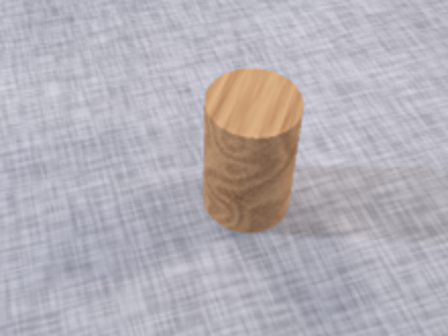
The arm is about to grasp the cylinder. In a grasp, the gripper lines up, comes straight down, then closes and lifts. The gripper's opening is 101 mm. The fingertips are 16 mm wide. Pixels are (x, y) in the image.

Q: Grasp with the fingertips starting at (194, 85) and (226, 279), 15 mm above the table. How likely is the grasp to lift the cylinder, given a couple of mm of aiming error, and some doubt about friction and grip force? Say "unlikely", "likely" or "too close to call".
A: too close to call
